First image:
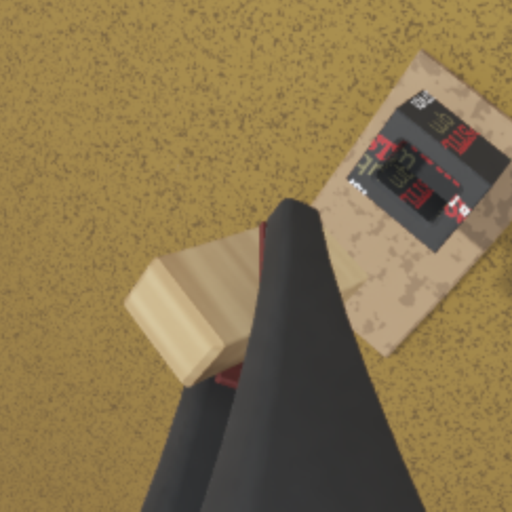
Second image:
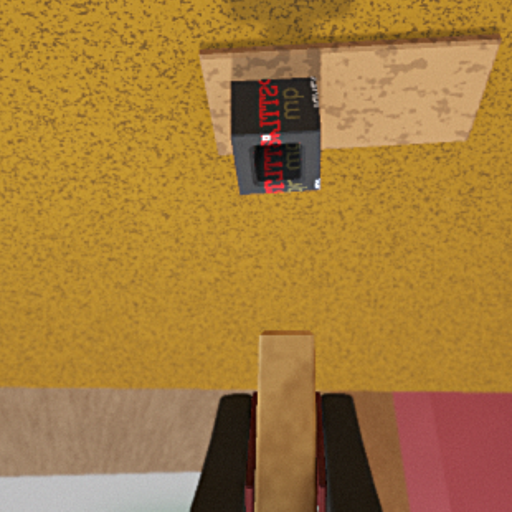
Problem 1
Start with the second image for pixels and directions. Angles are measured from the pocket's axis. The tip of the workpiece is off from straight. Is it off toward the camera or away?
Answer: toward
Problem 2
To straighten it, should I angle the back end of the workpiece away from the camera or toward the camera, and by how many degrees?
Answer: Toward the camera, 10.8 degrees
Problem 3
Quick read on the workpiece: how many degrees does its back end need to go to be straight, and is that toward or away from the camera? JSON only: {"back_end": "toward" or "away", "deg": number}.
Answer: {"back_end": "toward", "deg": 10.8}
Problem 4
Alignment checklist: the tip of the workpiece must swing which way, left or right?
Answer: left
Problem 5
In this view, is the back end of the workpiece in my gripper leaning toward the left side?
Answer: Yes
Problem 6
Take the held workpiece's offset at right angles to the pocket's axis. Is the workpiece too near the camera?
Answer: No
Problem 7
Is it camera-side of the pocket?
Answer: No.
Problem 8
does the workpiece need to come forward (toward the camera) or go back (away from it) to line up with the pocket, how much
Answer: forward, 0.9 mm
